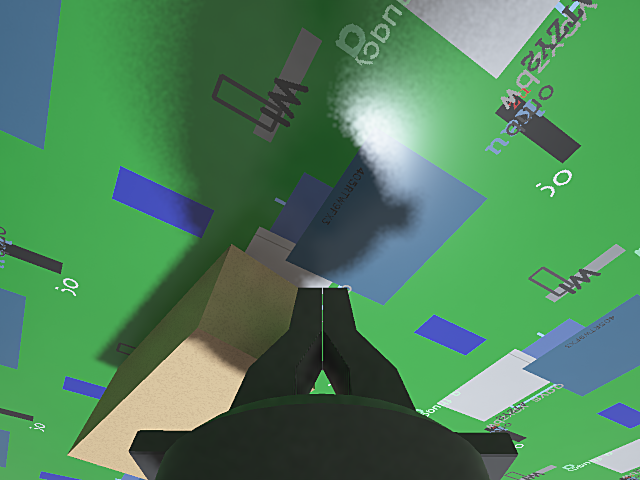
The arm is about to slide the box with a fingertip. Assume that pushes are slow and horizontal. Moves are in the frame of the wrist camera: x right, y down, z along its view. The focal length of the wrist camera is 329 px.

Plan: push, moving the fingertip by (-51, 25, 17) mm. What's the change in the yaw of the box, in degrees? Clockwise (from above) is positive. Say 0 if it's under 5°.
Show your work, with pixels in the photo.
The push goes from (322, 307) to (214, 352).
In the photo, it goes mostly left.
The center of mass is at (194, 375). Projected to the push's height, it's at (189, 391).
The push's line passes above the center of mass.
Pushing left, above the center of mass, turns it counterclockwise.
Answer: -9

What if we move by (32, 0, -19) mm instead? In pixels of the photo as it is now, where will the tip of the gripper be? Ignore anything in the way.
(409, 318)

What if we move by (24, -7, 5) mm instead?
(376, 290)
